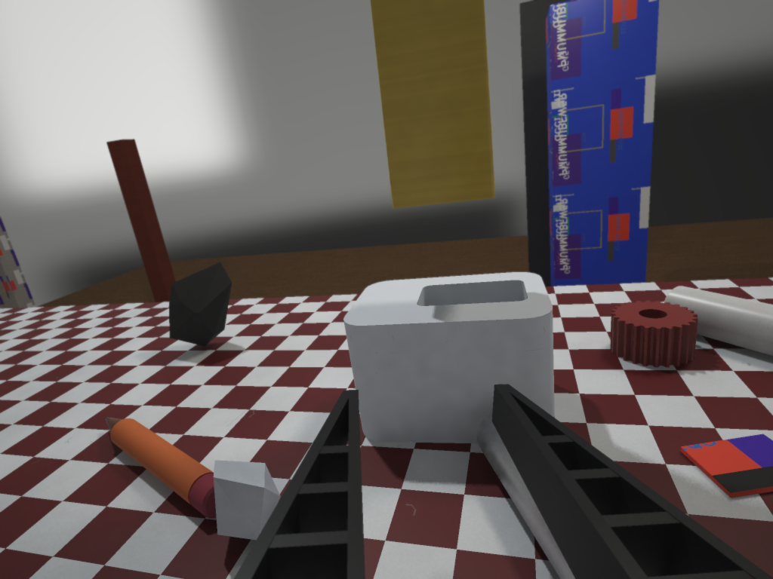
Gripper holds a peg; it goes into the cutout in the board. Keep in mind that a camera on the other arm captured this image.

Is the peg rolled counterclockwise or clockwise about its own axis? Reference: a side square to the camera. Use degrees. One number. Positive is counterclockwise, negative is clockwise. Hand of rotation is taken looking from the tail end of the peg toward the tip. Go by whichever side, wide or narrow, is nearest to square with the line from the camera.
-5
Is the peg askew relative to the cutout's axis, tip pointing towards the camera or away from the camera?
towards
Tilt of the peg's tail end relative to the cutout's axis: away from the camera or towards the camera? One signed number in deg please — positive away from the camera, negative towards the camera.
5
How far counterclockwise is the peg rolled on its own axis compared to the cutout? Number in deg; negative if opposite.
0
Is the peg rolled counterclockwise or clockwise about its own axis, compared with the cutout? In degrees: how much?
0 degrees
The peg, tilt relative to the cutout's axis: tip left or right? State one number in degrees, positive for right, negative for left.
0
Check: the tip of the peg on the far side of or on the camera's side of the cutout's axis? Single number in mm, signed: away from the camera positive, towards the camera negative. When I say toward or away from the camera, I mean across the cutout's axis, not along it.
1.5
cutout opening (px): (471, 292)
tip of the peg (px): (444, 201)
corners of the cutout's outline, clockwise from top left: (423, 285), (523, 279), (528, 300), (415, 306)
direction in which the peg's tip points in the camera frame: [0.11, 0.97, 0.24]
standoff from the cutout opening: 41.2 mm
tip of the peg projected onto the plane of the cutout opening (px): (453, 292)
